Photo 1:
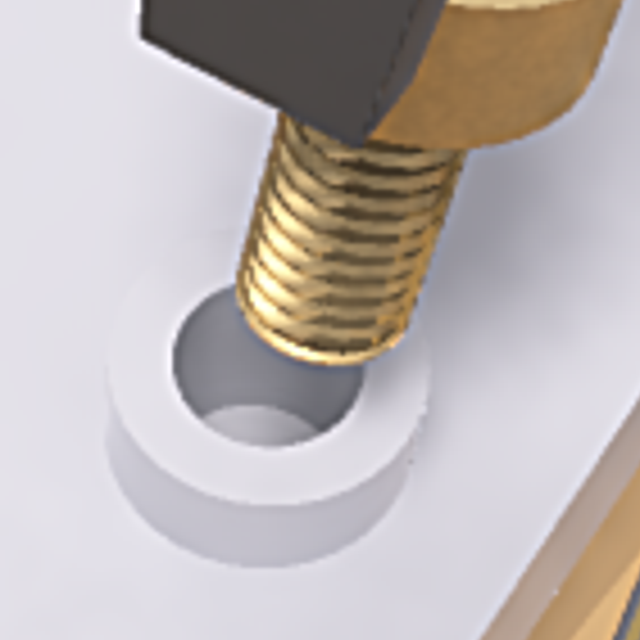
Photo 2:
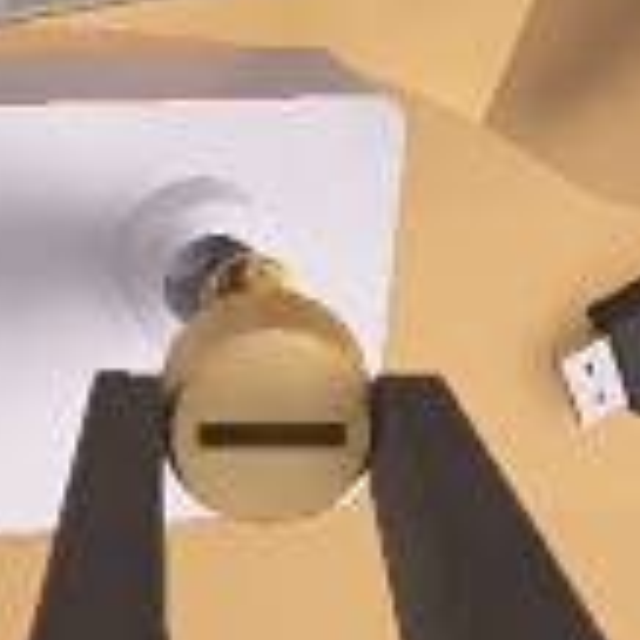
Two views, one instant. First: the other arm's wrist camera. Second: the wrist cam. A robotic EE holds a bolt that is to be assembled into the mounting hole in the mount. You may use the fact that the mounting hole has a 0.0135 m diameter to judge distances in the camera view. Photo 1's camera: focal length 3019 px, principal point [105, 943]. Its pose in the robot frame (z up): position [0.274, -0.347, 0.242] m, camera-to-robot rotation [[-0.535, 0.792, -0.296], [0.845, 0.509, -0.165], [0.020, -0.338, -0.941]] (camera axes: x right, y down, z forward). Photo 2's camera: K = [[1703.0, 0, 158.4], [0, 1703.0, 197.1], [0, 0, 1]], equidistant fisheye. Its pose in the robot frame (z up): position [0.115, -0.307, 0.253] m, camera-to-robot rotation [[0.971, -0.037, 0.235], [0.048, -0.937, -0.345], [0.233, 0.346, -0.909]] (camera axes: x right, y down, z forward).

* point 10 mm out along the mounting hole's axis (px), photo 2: [234, 314]
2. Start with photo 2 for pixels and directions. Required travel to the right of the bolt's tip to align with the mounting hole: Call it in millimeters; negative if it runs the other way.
-1
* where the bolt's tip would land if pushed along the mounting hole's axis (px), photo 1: [305, 398]
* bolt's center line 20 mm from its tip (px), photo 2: [261, 365]
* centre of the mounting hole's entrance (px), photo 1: [268, 362]
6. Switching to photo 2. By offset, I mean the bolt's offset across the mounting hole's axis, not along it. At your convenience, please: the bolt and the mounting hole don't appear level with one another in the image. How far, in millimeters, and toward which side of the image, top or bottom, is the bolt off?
Toward the top, 4 mm
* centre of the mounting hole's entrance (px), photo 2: [213, 283]
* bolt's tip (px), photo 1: [321, 301]
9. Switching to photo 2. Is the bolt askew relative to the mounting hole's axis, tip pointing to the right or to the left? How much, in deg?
13° right
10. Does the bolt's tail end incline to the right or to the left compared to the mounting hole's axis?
left
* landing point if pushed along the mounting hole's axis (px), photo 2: [223, 256]
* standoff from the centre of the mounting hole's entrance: 13 mm
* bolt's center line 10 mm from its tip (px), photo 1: [355, 192]
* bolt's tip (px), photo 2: [250, 295]
